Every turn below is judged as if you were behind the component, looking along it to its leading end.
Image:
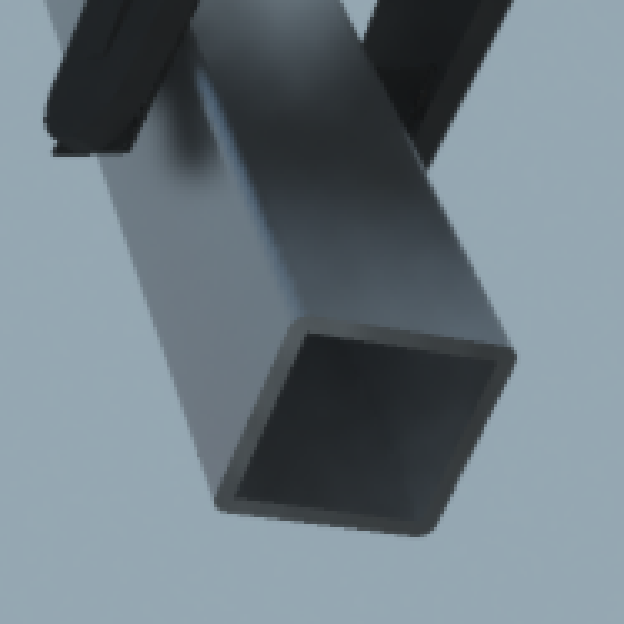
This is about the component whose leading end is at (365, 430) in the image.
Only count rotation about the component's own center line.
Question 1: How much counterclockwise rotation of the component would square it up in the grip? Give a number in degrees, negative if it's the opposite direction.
21
